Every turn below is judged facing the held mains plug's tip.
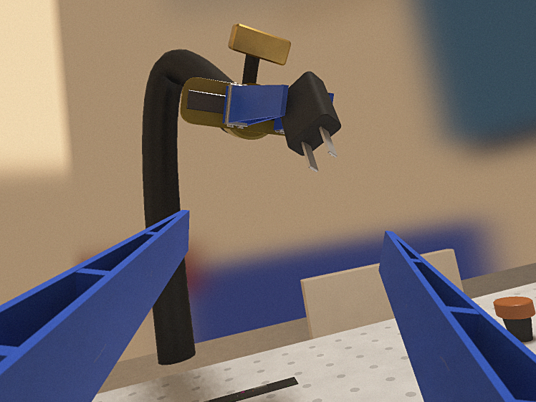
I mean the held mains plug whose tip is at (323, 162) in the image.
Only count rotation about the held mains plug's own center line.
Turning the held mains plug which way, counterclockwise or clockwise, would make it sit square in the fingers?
Counterclockwise
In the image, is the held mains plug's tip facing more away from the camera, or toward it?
Toward
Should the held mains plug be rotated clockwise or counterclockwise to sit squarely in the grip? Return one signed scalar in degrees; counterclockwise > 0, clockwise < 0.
28.4
